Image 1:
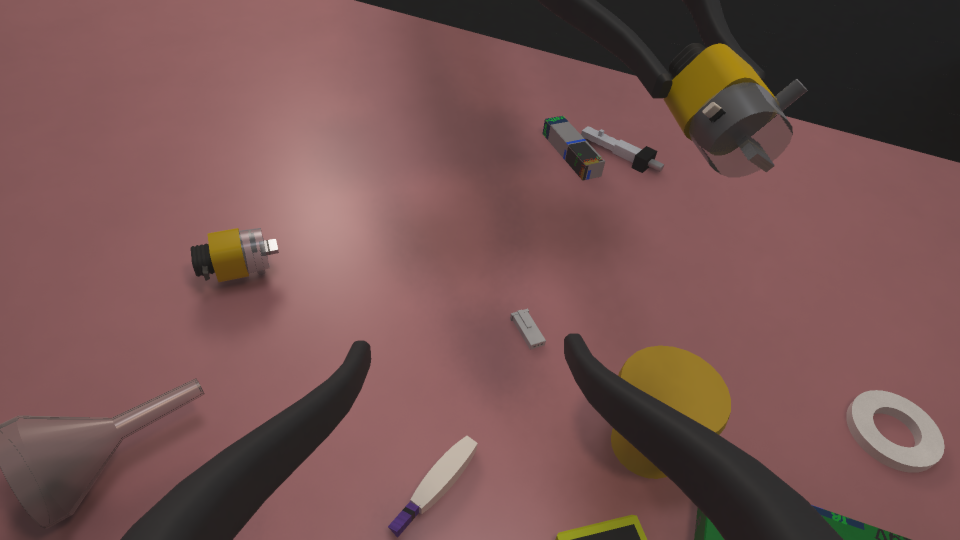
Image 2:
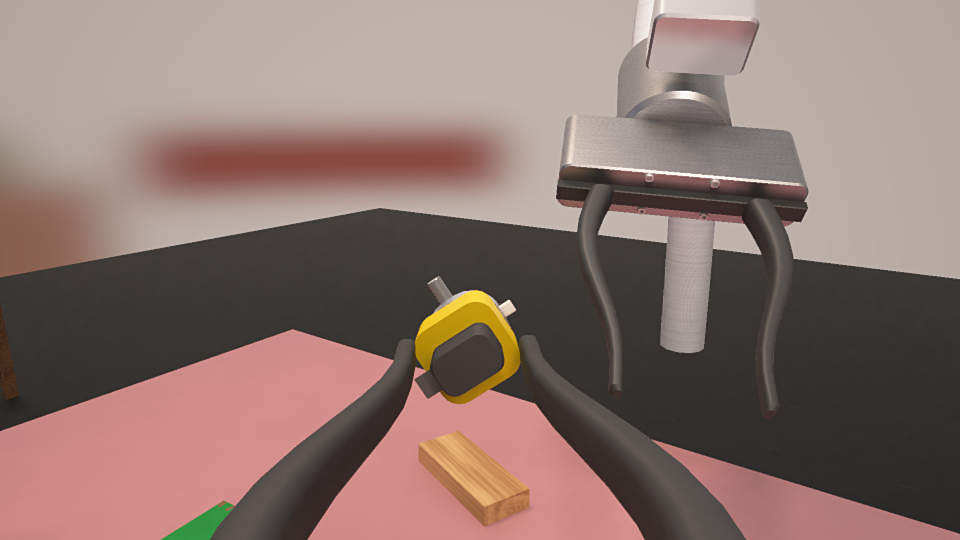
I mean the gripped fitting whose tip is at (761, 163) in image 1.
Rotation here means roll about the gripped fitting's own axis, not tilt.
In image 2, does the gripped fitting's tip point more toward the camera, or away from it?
away

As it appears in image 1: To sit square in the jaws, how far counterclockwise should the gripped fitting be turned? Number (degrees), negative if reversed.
+31

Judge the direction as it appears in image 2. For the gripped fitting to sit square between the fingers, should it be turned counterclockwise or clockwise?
clockwise
